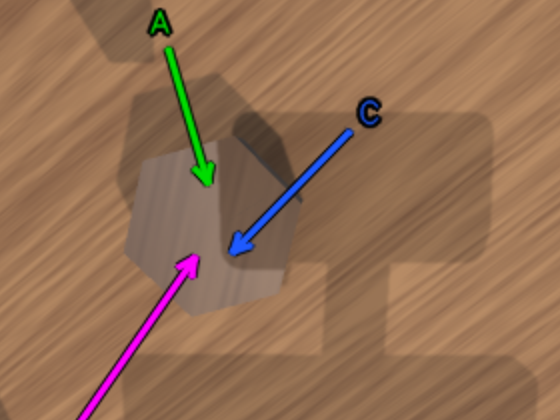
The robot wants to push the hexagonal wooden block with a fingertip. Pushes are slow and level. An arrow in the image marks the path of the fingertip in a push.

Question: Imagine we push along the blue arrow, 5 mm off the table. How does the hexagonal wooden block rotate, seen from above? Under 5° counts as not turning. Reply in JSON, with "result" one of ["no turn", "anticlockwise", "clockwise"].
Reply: {"result": "clockwise"}
